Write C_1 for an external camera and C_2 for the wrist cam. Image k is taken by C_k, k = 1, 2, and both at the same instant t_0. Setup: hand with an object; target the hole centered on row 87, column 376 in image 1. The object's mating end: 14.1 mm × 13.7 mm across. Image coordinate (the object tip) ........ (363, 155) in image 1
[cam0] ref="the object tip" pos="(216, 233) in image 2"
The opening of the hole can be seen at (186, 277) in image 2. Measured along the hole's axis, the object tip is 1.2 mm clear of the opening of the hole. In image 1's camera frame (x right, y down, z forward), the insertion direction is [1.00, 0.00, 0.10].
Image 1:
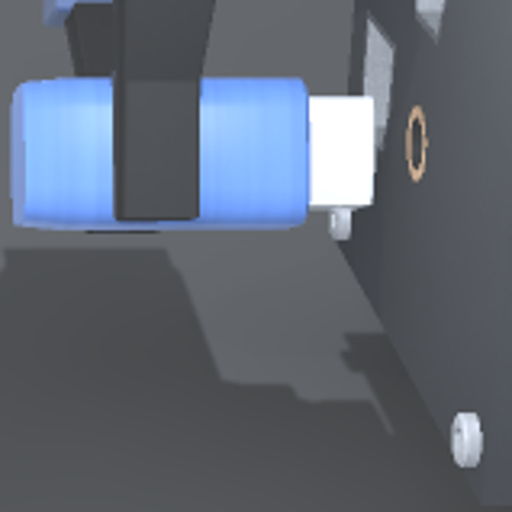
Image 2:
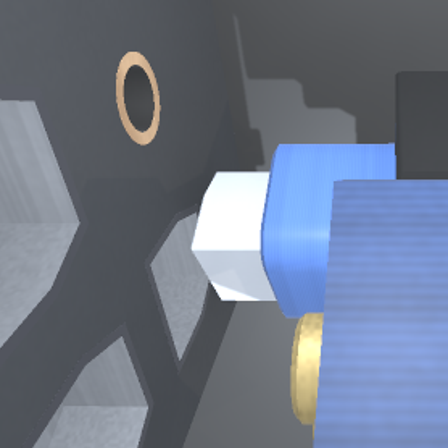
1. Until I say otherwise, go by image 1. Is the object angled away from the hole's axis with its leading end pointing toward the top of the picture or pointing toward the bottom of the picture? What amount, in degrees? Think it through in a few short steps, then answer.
Leading end at (363, 155)
30 mm back along its center line: (136, 155)
If it were straight, that would be at (136, 155)
The difference has a component of 0.0 px toward the bottom of the picture
At about 7.65 px/mm, that's 0.0 / 7.65 = 0.0 mm
Its back end leans asin(0.0 / 30) = 0° that way
So: 0°

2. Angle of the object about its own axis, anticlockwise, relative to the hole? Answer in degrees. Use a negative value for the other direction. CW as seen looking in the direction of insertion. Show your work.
Across its leading end, its midline runs from (362, 103) to (364, 207)
Matched to the hole, that would run from (367, 105) to (359, 204)
So it's rolled about 24° anticlockwise
So: 24

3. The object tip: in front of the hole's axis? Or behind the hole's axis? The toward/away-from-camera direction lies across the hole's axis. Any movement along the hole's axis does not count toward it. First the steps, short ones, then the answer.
Image 1: leading end at (363, 155), hole at (376, 87)
Image 2: leading end at (216, 233), hole at (186, 277)
Let g be the gap along the axis, d the offset away from image 1's camera, and s the offset downward in image 1
s ≈ 9.0 mm
In image 1 it looks 1.7 mm out along the axis: 0.97 g + 0.22 d = 1.7
In image 2 it looks -6.1 mm across the axis (down is positive): 0.55 d - 0.84 s = -6.1
Solving: g = 1.2 mm, d = 2.7 mm
So: Behind
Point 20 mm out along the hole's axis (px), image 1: (224, 86)
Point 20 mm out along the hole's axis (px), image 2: (346, 277)
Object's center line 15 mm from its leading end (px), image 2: (323, 233)
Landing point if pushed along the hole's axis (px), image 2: (207, 233)
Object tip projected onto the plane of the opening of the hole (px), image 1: (372, 155)

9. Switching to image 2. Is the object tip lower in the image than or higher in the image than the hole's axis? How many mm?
Higher, 5.8 mm
